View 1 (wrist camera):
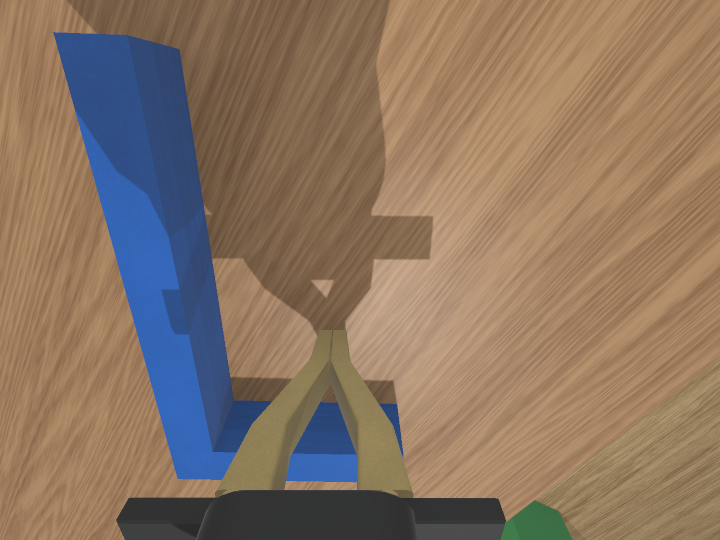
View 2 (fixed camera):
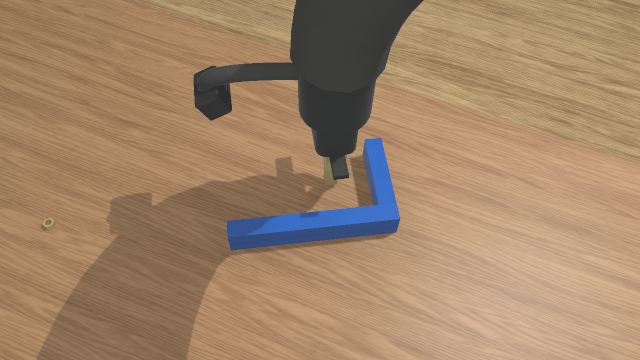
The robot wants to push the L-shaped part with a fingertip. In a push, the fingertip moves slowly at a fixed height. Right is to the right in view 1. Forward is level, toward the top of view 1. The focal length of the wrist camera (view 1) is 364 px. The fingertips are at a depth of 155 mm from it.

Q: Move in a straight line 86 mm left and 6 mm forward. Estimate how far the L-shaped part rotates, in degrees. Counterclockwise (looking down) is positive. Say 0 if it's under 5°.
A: 0

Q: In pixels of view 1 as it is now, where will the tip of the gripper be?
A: (126, 330)

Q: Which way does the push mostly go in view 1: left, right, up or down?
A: left

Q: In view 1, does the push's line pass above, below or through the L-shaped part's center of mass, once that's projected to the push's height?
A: Through it

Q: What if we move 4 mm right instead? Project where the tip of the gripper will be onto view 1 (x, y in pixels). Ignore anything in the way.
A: (342, 342)

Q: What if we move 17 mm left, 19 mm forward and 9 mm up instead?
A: (285, 316)

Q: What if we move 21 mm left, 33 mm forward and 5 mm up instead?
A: (274, 278)
